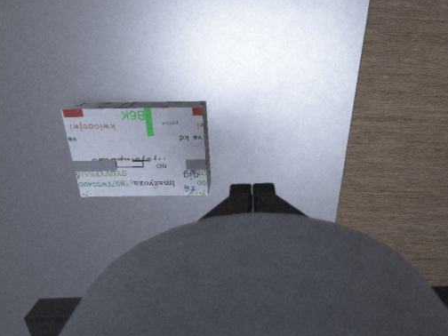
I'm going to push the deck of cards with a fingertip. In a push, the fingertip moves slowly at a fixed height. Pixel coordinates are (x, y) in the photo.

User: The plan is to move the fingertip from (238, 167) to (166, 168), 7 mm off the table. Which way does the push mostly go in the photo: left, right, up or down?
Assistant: left

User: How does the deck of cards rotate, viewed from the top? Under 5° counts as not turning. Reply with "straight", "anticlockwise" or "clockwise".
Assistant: clockwise
